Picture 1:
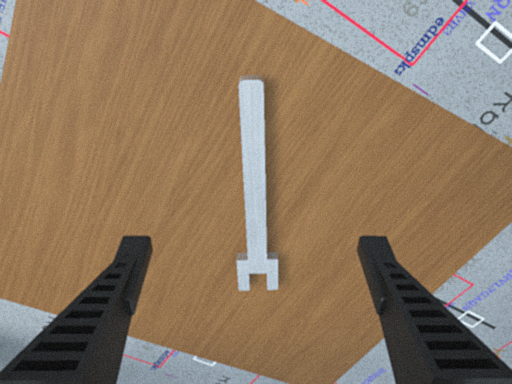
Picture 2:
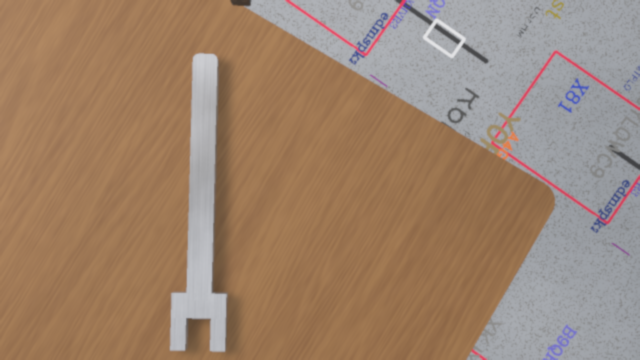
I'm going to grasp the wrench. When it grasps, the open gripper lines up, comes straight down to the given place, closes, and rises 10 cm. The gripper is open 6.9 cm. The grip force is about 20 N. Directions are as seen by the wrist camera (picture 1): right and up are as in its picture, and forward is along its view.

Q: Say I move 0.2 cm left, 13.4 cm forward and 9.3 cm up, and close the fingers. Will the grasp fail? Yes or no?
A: Yes

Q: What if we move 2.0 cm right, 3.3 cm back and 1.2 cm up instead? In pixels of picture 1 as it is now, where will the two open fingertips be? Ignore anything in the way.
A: (198, 213) and (466, 214)

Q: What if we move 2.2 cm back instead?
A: (133, 252) and (376, 252)

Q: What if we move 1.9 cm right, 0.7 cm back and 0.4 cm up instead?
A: (207, 232) and (424, 233)

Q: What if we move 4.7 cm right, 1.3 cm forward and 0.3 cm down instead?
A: (290, 247) and (477, 247)

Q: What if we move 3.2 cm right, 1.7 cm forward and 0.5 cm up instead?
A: (248, 223) and (430, 224)

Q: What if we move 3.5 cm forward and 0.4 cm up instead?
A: (173, 223) and (337, 223)

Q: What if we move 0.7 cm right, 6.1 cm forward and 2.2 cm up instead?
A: (198, 182) and (341, 183)
